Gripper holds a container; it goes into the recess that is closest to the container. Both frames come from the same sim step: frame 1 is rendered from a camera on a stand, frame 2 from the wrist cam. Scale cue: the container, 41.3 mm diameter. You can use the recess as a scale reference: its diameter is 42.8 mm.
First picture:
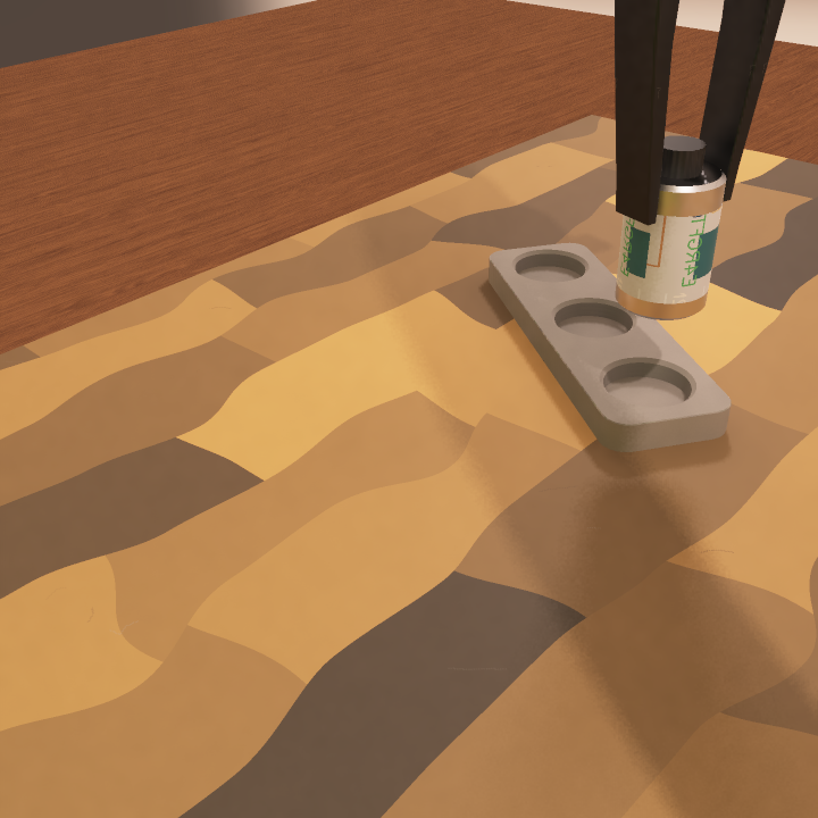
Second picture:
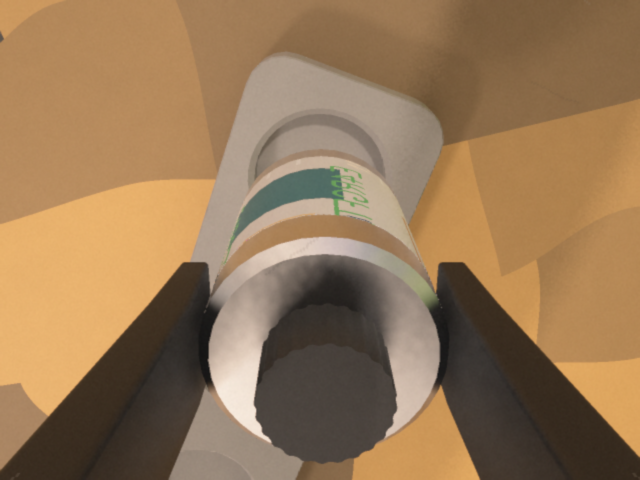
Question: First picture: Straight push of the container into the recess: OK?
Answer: Yes. It's lined up and straight, so push it straight in.
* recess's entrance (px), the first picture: (647, 381)
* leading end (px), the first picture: (659, 301)
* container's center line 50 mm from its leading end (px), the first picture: (673, 199)
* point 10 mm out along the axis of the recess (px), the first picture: (649, 363)
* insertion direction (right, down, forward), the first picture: [0.02, 0.83, 0.55]
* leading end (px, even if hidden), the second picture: (320, 226)
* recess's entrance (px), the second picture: (320, 181)
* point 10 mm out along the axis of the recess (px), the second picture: (320, 190)
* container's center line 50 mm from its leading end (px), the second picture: (323, 321)
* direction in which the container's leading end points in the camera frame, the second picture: [-0.01, -0.36, 0.93]
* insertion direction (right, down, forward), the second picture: [0.00, -0.36, 0.93]
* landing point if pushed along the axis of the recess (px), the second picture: (320, 179)
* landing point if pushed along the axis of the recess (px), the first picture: (648, 381)
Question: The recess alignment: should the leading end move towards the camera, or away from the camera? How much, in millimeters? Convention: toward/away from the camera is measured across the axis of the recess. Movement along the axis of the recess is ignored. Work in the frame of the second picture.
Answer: away, 0.6 mm
